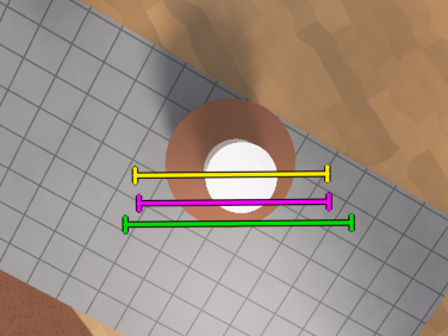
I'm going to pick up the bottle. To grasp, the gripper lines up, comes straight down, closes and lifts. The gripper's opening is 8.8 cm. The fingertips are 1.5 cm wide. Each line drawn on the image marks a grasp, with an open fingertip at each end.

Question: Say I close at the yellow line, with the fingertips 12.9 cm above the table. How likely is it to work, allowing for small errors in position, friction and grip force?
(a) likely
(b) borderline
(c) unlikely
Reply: a
